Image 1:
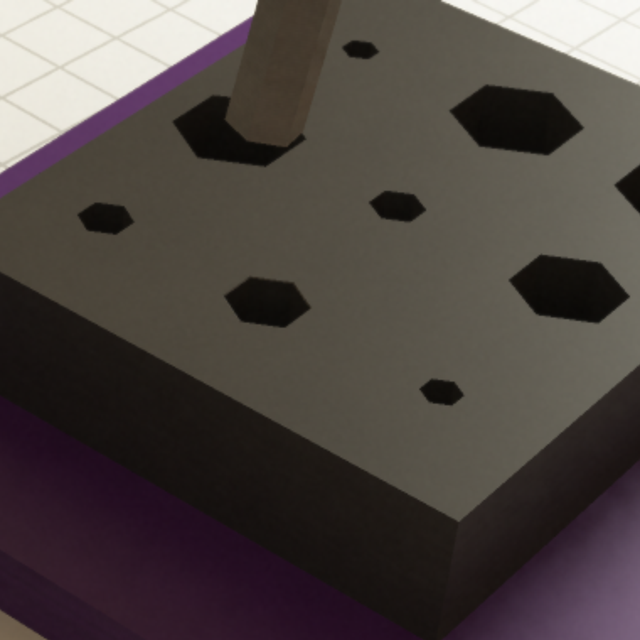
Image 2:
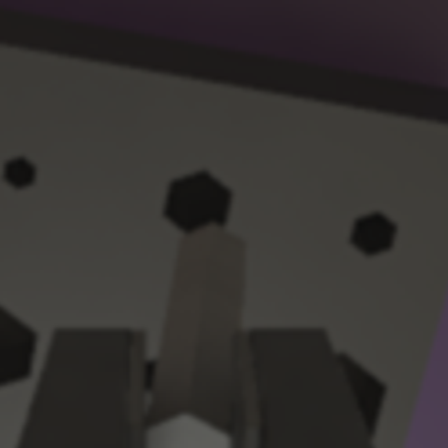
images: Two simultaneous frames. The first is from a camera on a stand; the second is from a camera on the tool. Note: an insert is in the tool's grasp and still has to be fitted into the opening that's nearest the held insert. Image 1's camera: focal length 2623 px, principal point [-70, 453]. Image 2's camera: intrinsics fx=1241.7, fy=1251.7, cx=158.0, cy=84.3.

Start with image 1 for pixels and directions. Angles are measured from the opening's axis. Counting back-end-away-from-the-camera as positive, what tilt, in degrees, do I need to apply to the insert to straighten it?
-3 degrees
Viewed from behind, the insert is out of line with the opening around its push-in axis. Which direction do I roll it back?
Clockwise
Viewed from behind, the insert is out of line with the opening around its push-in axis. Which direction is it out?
Counterclockwise
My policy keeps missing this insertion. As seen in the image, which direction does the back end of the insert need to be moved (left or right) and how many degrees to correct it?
Left, 8 degrees
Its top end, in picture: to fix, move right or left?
left
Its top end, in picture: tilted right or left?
right
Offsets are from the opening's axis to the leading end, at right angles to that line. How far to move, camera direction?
5.2 mm away from the camera.
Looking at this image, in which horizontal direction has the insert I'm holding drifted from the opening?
To the left.
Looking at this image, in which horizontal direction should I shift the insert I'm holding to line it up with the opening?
To the right.
